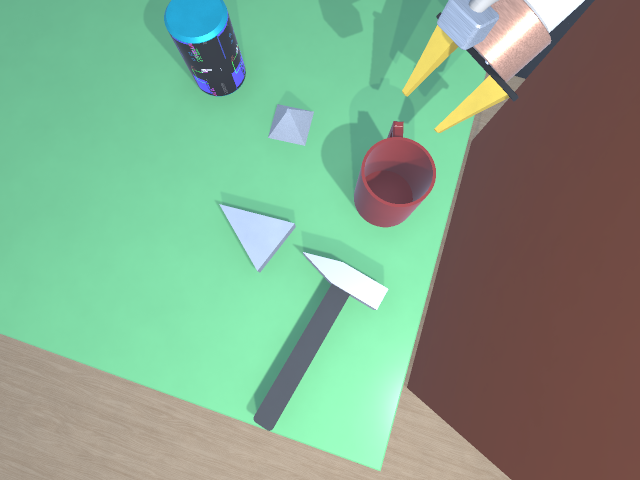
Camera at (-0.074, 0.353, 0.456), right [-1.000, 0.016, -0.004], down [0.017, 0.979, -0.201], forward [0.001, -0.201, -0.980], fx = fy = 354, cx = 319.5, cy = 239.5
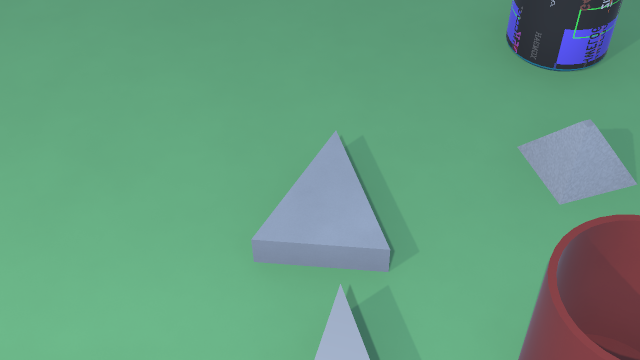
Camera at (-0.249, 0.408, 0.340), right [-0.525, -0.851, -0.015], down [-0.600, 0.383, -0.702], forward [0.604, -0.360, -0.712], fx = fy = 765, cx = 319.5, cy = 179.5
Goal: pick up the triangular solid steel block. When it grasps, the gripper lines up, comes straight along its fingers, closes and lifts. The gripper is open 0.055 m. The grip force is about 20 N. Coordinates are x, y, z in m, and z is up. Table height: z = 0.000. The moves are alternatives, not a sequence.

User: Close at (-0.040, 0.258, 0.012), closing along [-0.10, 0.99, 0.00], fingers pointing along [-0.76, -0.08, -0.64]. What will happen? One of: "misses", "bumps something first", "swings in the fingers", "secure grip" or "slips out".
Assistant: slips out

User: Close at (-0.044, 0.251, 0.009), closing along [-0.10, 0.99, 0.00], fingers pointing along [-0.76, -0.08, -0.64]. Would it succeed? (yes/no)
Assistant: no
